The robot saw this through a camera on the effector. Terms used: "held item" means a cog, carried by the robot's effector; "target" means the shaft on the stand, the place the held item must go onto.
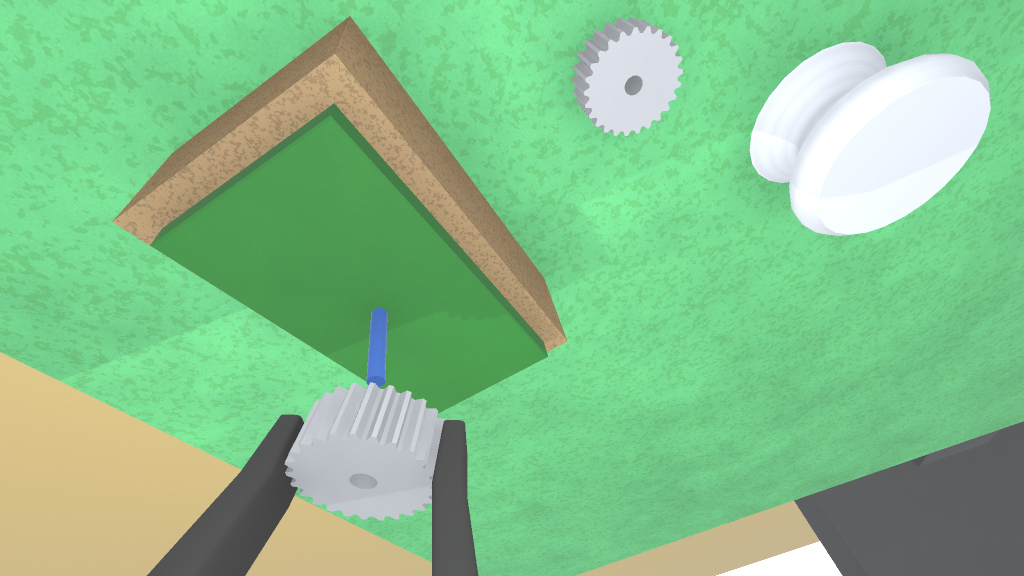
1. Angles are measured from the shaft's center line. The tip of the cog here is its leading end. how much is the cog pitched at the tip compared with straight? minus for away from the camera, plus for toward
-4°

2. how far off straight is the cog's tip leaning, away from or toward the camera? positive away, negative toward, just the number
+4°

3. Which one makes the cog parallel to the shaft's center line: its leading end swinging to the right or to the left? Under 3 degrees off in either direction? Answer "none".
left

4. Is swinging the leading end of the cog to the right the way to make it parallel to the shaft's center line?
no

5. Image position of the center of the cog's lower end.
(380, 429)

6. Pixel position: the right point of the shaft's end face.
(385, 381)

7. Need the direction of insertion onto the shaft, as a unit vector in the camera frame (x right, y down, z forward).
[-0.20, -0.66, 0.73]

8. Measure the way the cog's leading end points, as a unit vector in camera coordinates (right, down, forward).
[0.02, -0.58, 0.81]

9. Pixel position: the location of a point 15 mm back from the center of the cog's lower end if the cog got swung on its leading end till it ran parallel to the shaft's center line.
(378, 483)

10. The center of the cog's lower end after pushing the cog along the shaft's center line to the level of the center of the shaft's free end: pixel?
(382, 380)

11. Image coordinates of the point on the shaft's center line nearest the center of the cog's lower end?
(373, 430)

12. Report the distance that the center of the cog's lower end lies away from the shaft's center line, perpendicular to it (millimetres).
1.9 mm
